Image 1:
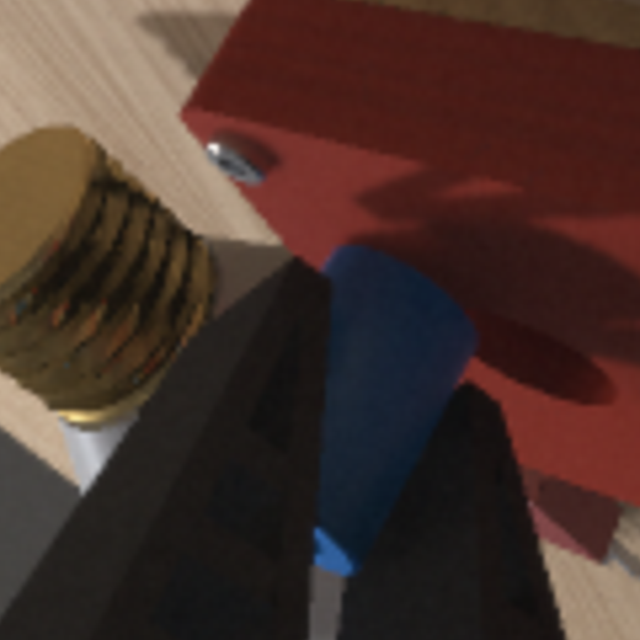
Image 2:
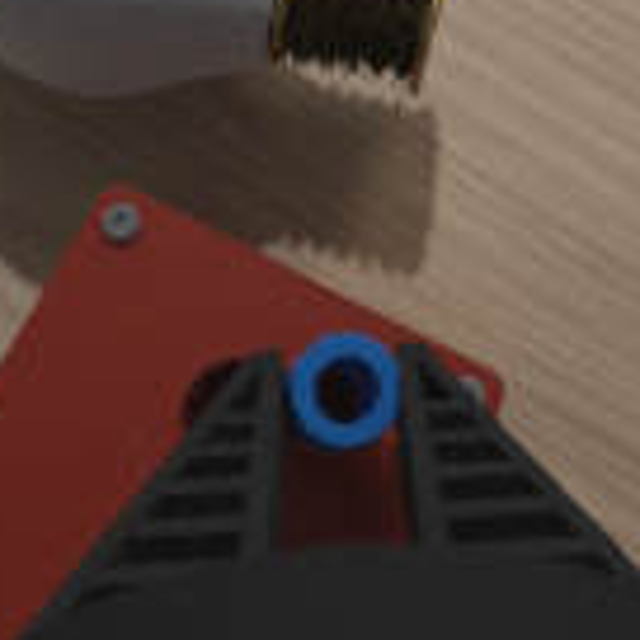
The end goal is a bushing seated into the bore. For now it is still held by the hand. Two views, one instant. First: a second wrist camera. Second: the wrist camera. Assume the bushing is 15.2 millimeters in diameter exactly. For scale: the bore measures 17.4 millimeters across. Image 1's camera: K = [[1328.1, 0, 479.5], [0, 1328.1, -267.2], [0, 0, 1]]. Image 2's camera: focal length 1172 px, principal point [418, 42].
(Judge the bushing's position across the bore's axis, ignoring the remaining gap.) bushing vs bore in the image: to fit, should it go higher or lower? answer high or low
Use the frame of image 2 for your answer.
low
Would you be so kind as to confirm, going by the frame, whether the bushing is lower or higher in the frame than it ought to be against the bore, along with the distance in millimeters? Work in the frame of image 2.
Higher, 2.3 mm
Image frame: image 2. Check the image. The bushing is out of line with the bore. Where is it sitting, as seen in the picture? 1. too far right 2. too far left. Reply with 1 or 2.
1
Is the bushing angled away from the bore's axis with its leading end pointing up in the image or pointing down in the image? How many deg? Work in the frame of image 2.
down, 0.5 degrees
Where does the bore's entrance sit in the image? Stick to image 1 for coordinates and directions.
[529, 358]
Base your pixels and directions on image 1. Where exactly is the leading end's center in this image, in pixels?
[403, 300]
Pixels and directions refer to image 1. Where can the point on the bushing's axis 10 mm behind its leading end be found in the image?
[342, 404]
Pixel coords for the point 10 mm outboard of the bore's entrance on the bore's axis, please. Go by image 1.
[487, 470]
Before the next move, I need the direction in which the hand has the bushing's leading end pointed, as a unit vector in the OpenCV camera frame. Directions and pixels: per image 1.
[0.47, -0.60, 0.64]
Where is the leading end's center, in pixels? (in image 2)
[329, 399]
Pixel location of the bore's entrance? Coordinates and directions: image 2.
[238, 416]
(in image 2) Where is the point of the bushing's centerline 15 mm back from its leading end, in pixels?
[342, 392]
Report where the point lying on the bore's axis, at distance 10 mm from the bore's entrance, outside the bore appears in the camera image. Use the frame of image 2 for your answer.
[233, 413]
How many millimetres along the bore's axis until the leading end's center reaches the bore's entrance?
2.0 mm
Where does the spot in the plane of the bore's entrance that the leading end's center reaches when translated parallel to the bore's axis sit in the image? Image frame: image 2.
[330, 400]
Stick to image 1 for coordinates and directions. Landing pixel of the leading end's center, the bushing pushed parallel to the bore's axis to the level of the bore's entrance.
[412, 279]
